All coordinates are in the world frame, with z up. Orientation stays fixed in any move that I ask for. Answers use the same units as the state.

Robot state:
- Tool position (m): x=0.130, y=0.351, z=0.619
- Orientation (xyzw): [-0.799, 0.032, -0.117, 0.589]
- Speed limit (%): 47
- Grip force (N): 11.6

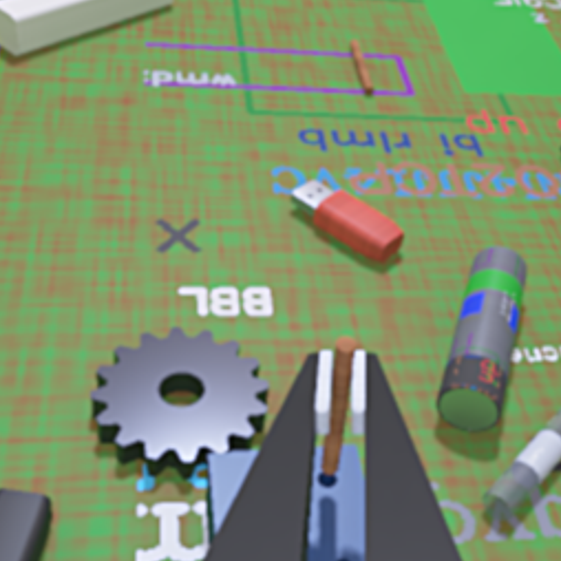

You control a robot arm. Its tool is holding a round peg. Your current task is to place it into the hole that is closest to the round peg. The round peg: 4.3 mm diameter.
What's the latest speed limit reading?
47%
